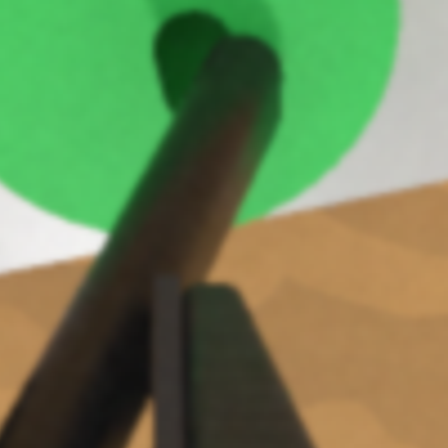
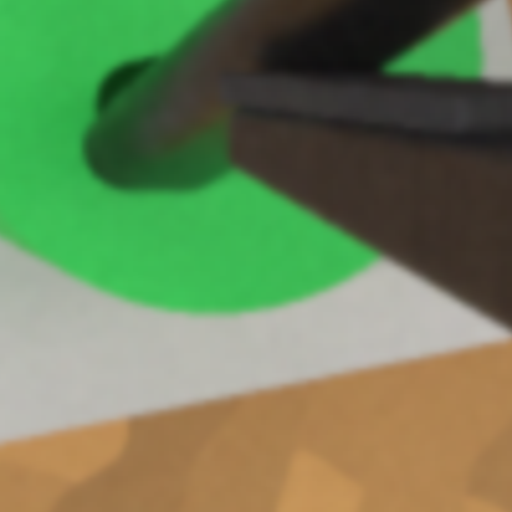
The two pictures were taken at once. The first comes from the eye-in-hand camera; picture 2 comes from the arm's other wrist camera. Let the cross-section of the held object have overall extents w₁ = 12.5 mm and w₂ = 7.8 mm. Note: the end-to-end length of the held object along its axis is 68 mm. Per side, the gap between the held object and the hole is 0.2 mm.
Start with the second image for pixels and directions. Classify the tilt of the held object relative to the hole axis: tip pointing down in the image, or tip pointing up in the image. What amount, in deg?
16 degrees down
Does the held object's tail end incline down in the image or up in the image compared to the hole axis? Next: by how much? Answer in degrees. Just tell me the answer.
16 degrees up
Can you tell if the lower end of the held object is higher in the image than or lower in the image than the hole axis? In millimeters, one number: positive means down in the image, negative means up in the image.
5
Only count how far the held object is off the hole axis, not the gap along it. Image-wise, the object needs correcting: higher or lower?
Higher
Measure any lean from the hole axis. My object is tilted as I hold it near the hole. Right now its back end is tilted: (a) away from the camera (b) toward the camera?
b
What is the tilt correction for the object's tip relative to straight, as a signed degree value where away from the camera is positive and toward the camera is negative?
-8°
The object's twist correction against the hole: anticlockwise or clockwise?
The twist correction is anticlockwise.
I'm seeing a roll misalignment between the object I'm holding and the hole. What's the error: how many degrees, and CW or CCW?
13° CW
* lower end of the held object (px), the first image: (244, 89)
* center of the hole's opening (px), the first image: (197, 69)
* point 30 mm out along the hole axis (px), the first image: (210, 224)
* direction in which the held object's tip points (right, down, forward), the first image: [0.29, -0.61, 0.74]
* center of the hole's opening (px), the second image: (166, 98)
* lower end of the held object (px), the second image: (154, 149)
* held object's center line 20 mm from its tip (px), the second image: (219, 98)
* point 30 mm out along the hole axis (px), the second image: (303, 127)
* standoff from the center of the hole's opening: 1 mm
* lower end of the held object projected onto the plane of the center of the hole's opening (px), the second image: (148, 148)
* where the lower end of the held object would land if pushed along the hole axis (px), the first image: (243, 82)
